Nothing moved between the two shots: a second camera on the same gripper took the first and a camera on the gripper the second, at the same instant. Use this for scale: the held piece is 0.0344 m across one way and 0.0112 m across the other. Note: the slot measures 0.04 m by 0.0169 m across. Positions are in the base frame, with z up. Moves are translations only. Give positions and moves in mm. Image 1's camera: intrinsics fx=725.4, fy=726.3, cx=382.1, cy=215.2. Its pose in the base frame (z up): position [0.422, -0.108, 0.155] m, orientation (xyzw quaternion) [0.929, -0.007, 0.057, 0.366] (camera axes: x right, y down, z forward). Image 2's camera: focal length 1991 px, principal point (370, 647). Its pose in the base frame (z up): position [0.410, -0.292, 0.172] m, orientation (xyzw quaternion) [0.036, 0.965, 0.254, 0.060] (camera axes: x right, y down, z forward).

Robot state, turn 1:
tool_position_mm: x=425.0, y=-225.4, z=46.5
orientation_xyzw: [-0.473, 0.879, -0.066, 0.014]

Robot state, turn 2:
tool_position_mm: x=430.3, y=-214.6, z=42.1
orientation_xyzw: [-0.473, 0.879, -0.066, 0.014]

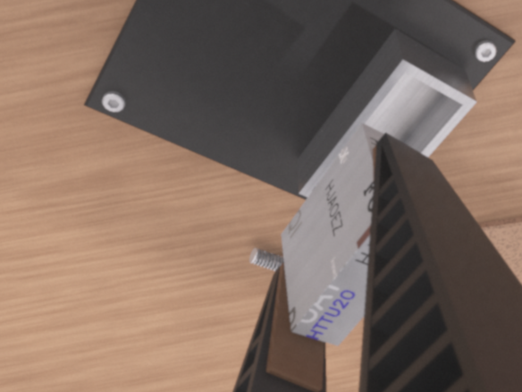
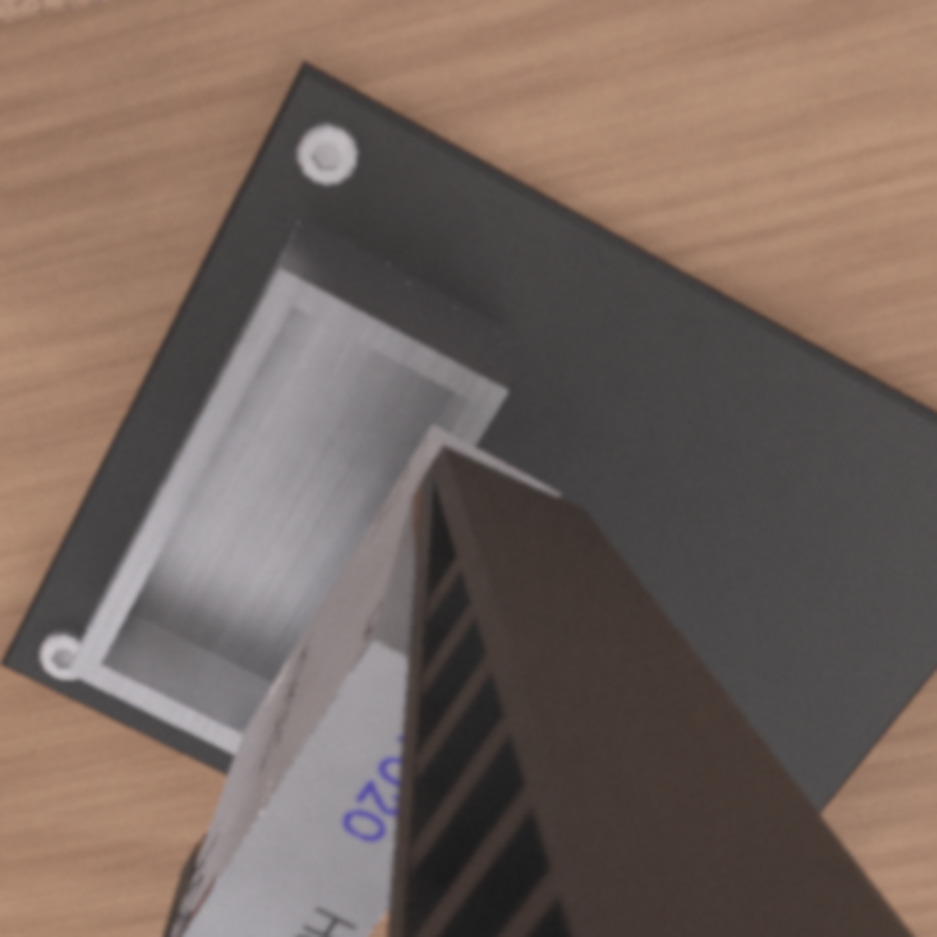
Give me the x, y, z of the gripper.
x=430.3, y=-214.6, z=42.1
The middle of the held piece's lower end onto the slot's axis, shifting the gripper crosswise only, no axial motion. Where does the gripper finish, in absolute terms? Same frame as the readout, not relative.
x=442.0, y=-215.1, z=42.1
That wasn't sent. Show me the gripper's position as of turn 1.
x=425.0, y=-225.4, z=46.5
